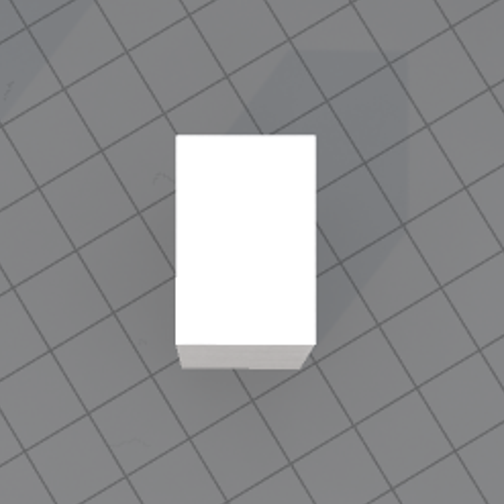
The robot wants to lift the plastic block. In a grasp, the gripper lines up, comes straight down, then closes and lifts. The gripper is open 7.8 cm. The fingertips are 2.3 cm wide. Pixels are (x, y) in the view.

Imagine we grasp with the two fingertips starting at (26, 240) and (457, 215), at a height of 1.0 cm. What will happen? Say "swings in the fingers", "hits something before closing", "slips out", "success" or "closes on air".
success
